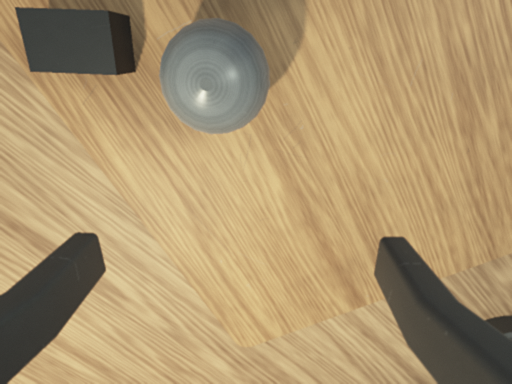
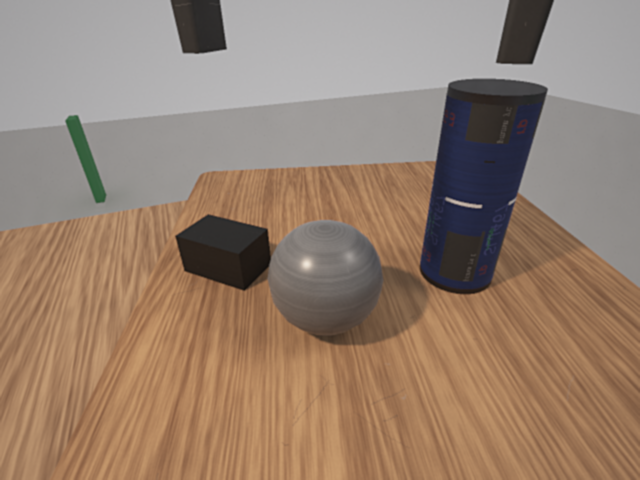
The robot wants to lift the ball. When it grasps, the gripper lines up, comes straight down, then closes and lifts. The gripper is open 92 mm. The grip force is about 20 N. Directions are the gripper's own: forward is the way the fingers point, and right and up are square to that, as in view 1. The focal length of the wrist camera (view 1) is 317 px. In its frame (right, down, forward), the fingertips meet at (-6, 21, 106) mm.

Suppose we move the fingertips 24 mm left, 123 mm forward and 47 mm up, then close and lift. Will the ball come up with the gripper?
Yes

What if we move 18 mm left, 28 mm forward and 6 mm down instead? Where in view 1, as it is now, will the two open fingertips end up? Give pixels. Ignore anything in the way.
(94, 226) and (310, 228)

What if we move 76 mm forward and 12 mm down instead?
(169, 193) and (330, 195)
